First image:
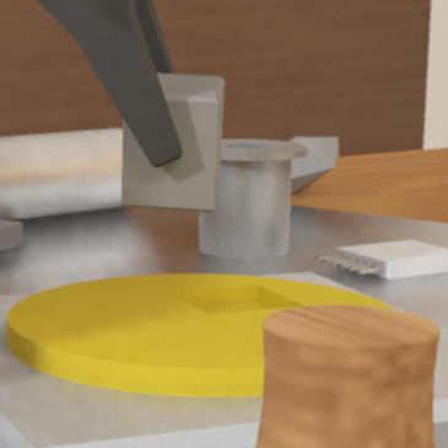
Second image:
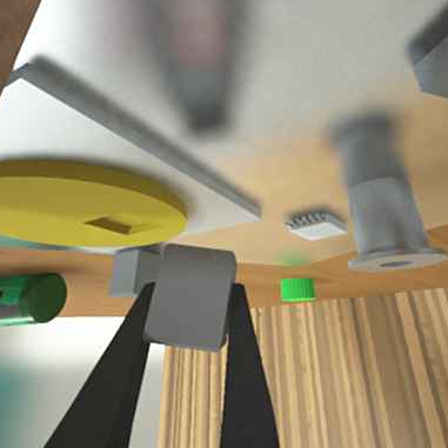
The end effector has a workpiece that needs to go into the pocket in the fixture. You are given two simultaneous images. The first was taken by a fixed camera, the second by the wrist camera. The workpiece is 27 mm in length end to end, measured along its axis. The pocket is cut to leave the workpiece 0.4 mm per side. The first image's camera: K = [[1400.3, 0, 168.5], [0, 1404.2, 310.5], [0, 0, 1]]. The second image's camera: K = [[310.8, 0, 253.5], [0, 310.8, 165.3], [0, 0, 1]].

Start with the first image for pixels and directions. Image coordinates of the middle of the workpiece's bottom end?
(171, 196)

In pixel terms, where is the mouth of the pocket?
(234, 298)

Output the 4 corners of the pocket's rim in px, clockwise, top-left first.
(167, 292), (258, 284), (304, 306), (208, 314)

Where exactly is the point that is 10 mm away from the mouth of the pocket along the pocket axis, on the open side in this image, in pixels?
(235, 252)

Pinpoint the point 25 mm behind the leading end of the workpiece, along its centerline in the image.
(175, 92)

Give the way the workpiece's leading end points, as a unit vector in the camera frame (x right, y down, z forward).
[-0.03, 0.92, 0.40]

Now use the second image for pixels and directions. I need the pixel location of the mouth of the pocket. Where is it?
(125, 224)

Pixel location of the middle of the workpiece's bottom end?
(205, 252)

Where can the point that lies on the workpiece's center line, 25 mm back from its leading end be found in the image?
(189, 337)

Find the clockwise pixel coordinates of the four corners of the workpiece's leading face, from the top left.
(169, 242), (232, 250), (235, 261), (182, 254)

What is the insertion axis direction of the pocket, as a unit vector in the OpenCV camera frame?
[-0.05, -0.88, 0.47]

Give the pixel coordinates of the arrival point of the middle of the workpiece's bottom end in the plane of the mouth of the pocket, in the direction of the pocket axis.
(206, 206)

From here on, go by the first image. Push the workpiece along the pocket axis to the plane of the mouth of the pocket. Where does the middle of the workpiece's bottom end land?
(170, 264)

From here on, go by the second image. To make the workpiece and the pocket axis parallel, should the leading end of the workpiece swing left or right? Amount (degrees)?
Left, 9°

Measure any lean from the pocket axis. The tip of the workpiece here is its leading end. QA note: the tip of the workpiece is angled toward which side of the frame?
Right

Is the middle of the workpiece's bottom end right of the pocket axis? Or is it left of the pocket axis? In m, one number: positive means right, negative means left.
0.0289

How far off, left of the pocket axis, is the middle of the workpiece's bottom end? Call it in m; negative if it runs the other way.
-0.0289

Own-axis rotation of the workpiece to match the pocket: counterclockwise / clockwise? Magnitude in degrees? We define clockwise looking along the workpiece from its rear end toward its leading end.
Counterclockwise, 28°

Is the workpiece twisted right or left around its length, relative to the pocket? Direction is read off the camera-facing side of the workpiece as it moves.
Right

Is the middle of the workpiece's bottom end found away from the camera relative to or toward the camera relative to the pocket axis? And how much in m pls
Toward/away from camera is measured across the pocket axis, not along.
Toward, 0.0258 m

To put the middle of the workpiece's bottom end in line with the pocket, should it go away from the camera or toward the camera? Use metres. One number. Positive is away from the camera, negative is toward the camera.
0.0258

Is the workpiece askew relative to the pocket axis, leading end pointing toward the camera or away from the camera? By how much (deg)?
Toward, 5°

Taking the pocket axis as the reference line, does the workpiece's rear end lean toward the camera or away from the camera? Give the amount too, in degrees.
Away, 5°

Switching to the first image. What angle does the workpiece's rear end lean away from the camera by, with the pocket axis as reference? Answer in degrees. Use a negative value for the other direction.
-10

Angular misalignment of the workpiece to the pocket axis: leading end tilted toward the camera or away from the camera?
Away
